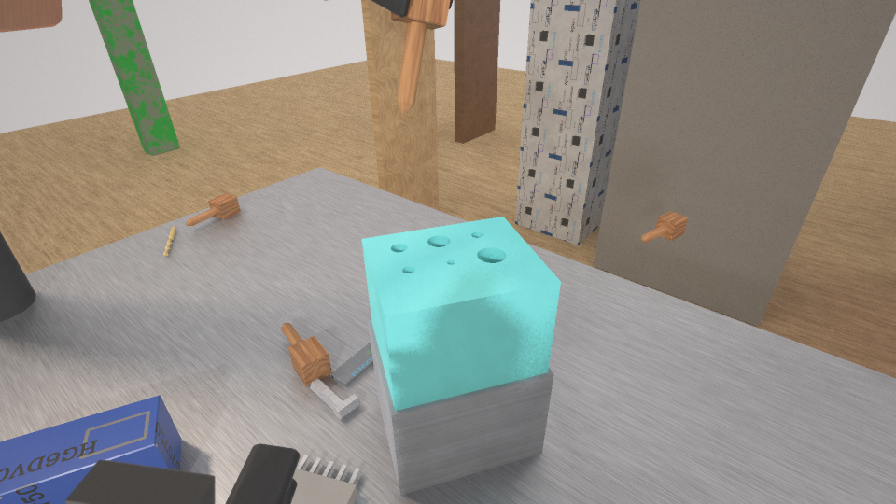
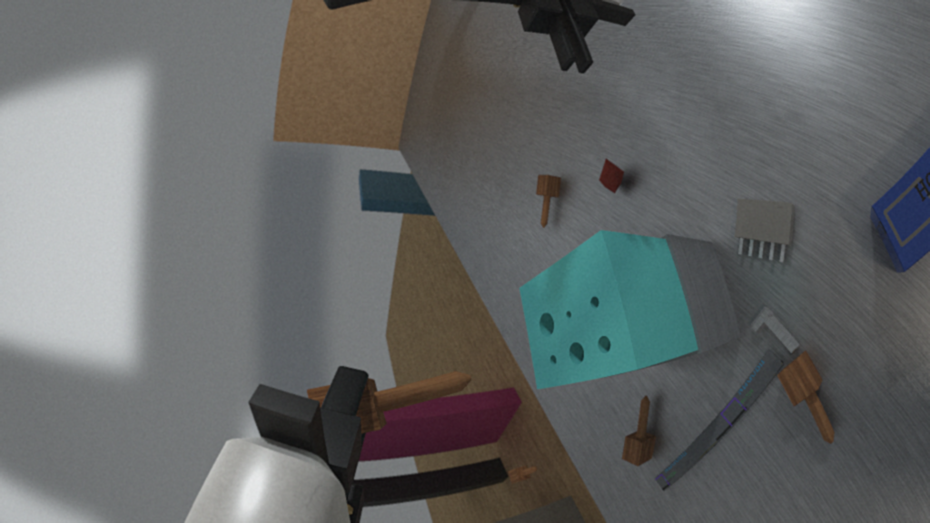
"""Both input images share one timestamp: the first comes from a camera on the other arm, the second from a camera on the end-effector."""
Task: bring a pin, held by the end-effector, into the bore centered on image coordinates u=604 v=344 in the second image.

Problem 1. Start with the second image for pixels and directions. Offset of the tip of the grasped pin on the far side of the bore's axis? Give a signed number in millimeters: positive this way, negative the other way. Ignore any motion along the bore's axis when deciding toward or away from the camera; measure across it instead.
7.4

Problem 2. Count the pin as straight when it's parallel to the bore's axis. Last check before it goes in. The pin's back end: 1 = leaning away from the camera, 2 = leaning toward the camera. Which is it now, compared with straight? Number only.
1

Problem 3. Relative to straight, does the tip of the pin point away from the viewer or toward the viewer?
toward

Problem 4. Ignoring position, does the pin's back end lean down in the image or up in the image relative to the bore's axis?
Down

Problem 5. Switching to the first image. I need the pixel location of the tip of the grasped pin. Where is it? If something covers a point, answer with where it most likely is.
[404, 113]

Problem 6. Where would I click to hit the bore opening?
[399, 247]

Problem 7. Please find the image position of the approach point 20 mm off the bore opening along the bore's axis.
[396, 212]

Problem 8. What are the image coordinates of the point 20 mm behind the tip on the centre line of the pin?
[411, 65]

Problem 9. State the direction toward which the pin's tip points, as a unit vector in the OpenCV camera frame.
[-0.18, 0.93, 0.31]

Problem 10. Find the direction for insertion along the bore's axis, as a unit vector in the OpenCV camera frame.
[0.01, 0.85, 0.53]

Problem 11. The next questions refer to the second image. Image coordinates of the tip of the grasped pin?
[470, 377]

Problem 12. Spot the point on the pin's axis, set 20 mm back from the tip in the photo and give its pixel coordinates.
[420, 391]

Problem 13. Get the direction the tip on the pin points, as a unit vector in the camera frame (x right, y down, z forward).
[0.95, -0.22, 0.22]

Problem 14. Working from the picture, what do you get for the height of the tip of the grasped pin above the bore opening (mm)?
66.0

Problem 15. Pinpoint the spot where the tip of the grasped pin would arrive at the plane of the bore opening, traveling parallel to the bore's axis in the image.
[595, 358]

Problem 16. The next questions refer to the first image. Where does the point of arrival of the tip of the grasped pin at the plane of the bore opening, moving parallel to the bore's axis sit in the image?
[411, 240]

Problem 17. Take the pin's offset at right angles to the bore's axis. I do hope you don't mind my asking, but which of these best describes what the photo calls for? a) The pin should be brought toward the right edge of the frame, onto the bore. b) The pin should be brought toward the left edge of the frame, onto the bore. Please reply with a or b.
b

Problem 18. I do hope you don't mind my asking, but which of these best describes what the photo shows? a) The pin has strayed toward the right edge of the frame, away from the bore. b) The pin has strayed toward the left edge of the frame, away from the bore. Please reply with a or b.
a
